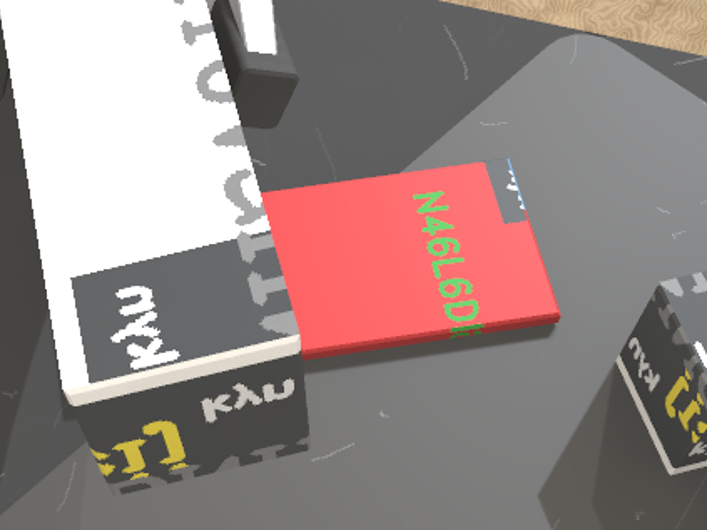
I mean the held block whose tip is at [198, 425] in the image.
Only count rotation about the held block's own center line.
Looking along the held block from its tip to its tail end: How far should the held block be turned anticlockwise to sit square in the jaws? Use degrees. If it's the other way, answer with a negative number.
-26
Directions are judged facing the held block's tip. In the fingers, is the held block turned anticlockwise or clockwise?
anticlockwise
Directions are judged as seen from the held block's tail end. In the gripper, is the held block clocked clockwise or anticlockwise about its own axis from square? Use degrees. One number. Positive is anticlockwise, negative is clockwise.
-26
